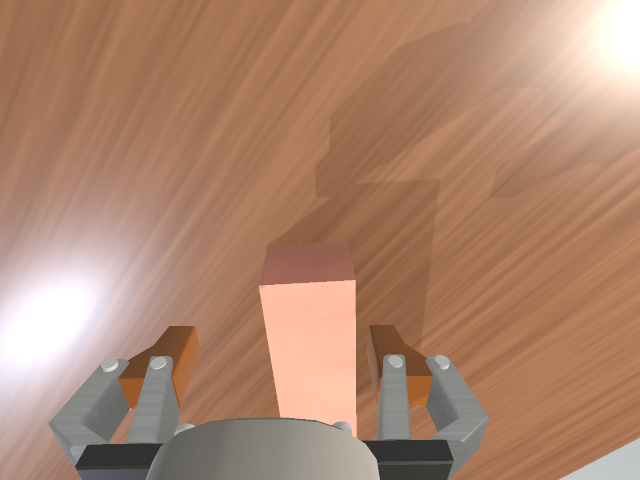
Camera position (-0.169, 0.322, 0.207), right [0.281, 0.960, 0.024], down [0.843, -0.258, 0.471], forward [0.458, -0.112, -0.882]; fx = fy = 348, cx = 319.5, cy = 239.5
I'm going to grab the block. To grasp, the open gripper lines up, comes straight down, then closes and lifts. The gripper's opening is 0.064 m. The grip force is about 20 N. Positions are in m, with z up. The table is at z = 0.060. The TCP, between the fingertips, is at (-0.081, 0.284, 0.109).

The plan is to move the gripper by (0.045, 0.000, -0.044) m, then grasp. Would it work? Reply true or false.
true

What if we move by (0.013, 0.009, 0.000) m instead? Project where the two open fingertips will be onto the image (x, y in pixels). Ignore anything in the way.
(233, 358) and (396, 357)

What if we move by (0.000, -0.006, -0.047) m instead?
(213, 273) and (341, 273)

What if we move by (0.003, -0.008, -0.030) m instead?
(204, 301) and (343, 300)
